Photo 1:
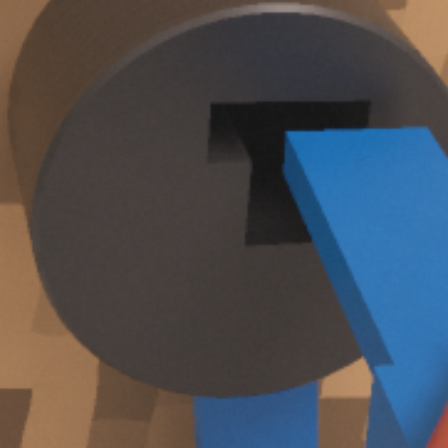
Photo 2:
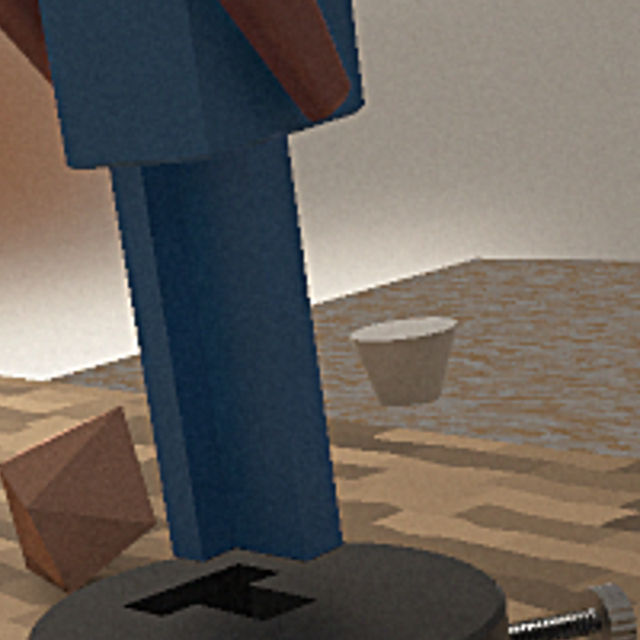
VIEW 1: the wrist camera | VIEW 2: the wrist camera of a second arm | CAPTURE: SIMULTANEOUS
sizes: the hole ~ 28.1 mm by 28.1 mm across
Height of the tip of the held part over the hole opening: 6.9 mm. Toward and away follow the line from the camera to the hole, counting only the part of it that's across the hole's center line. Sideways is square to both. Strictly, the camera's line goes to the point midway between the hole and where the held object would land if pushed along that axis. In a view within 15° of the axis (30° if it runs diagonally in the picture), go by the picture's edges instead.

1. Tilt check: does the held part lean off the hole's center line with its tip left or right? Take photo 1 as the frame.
Right

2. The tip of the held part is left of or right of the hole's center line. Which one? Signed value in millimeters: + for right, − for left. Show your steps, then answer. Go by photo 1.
Tip at x=351, y=191, hole at x=285, y=174
Gap along the axis ≈ 6.9 mm
Pushed straight in, it lands at x=340, y=173
Its miss has a component of 47.9 px right
Scale that way ≈ 5.69 px/mm
Offset = 47.9 / 5.69 = 8.4 mm
=> 8.4

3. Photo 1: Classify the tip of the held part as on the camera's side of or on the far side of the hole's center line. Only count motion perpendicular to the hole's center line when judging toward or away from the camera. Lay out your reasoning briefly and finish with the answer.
Photo 1: tip at x=351, y=191, hole at x=285, y=174
Photo 2: tip at x=272, y=545, hole at x=234, y=597
Let g be the gap along the axis, d the offset away from photo 1's camera, and s the offset to the right in photo 1
s ≈ 8.4 mm
In photo 1 it looks 7.9 mm out along the axis: 0.52 g + 0.85 d - 0.03 s = 7.9
In photo 2 it looks 8.5 mm out along the axis: 0.95 g - 0.1 d + 0.3 s = 8.5
Solving: g = 6.9 mm, d = 5.4 mm
=> Far side
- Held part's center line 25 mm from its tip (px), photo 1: x=389, y=267
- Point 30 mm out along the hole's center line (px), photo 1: x=332, y=262
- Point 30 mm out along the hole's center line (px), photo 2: x=213, y=435
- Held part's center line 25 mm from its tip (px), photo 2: x=252, y=413
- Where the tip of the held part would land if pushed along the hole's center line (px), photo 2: x=276, y=581

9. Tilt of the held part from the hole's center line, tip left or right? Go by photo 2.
Right

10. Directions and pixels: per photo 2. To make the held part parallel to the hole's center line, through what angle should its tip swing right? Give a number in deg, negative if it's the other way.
-2
